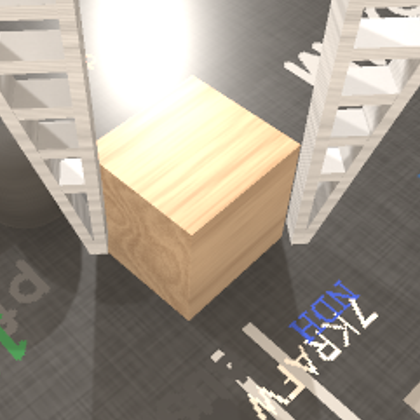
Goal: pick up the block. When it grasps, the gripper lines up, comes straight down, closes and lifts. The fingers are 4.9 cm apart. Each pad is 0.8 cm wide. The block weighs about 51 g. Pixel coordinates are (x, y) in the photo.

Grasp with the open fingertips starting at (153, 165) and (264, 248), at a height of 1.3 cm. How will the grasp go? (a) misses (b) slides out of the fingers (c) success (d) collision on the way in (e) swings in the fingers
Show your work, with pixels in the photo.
Way in: clear.
The fingers overlap it by 3.1 cm from their tips.
Width at the pads: 4.1 cm
Once gripped, the pads press on it head-on.
Weight: about 51 g
Center of mass: (190, 197), 0.7 cm horizontally from the middle of where it's gripped
The pads can hold that.
Answer: c
